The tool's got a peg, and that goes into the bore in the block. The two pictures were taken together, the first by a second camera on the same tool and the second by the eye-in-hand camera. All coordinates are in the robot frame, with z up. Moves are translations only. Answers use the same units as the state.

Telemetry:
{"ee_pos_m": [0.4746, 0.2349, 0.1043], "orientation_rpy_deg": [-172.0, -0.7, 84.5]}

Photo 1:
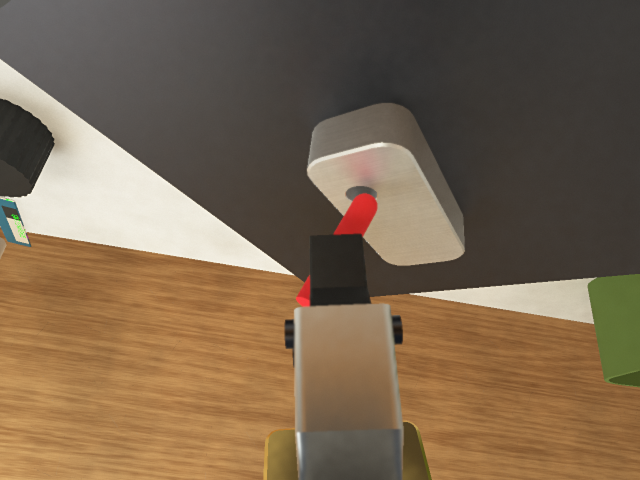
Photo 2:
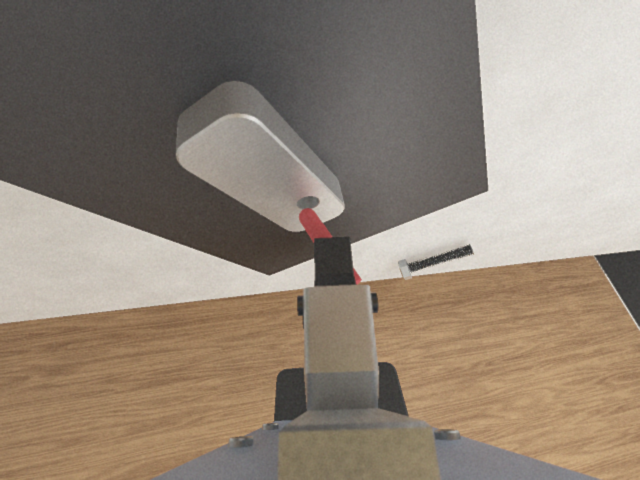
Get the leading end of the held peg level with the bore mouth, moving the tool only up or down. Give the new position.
[0.4746, 0.2349, 0.1027]
